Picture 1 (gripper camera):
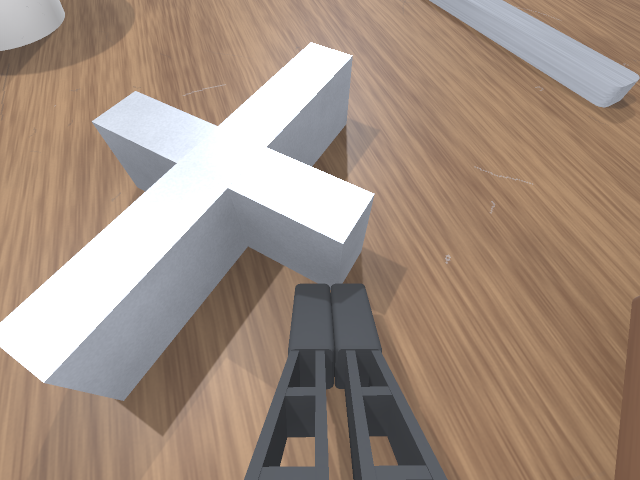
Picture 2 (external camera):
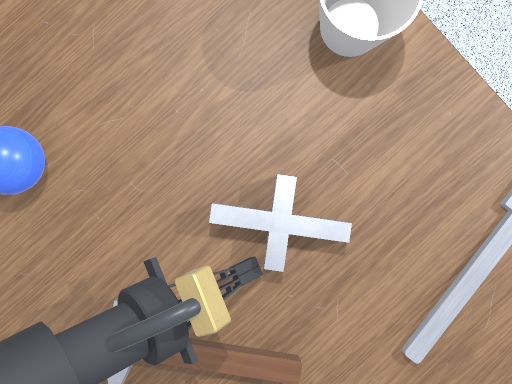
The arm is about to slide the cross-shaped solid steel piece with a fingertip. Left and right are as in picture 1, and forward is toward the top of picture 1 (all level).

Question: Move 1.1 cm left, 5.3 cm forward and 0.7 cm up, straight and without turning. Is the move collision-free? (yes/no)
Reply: no

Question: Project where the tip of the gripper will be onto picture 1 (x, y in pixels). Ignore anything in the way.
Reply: (297, 156)

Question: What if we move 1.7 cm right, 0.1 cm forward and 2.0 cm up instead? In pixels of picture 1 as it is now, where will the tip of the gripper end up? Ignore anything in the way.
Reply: (401, 267)

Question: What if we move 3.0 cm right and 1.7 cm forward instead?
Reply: (419, 251)

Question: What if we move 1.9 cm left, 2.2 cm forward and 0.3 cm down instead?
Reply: (274, 243)

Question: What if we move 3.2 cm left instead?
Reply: (222, 300)

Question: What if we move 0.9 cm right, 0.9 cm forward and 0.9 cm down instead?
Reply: (356, 285)

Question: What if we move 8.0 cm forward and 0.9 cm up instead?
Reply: (327, 104)

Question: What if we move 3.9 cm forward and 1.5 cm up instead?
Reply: (329, 167)
